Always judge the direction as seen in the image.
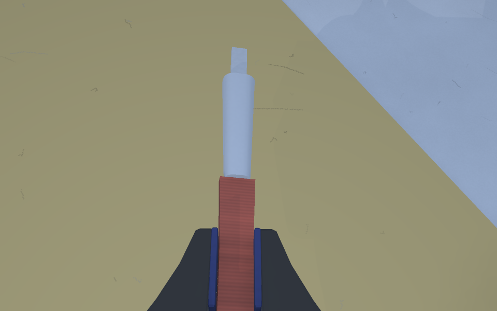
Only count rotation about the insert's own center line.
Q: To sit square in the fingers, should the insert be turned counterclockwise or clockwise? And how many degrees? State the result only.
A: 8.3° counterclockwise
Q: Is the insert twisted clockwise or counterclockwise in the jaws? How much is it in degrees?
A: 8.3° clockwise
